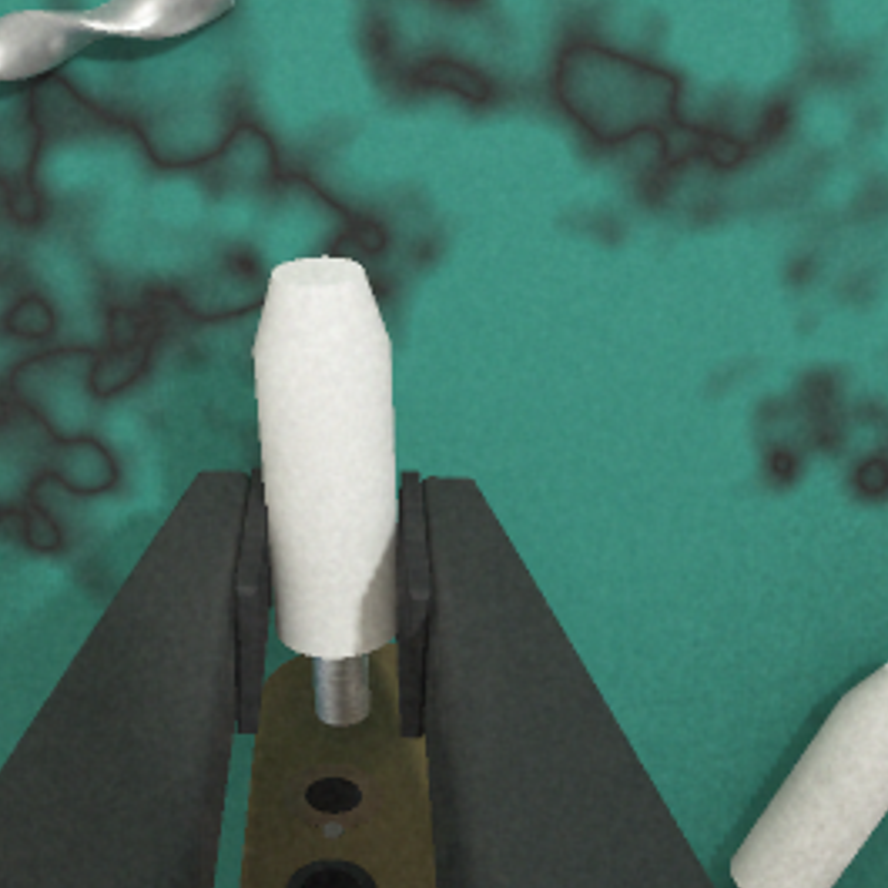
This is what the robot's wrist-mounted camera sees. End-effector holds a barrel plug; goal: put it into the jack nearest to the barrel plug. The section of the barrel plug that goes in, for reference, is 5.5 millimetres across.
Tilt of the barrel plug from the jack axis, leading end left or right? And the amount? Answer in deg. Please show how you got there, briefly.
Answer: Leading end at [343, 715]
30 mm back along its center line: [327, 446]
If it were straight, that would be at [351, 445]
The difference has a component of 23.9 px left
At about 10.91 px/mm, that's 23.9 / 10.91 = 2.2 mm
Its back end leans asin(2.2 / 30) = 4° that way, so its leading end points right
=> 4 deg right

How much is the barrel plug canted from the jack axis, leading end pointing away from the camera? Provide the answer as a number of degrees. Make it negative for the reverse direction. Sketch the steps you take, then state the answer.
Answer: Leading end at [343, 715]
30 mm back along its center line: [327, 446]
If it were straight, that would be at [351, 445]
The difference has a component of 0.9 px closer to the camera
At about 4.65 px/mm, that's 0.9 / 4.65 = 0.2 mm
Its back end leans asin(0.2 / 30) = 0° that way
=> 0

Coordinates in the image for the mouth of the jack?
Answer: [333, 795]

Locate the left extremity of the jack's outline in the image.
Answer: [305, 794]

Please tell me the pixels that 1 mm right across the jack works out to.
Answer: 9.7

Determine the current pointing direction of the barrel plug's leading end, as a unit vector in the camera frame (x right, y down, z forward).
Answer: [0.04, 0.90, 0.43]

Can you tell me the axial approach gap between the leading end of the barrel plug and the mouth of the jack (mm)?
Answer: 9.8

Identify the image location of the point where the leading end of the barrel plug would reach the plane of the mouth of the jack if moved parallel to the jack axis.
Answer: [340, 793]

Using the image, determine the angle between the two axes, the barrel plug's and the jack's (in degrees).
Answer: 4
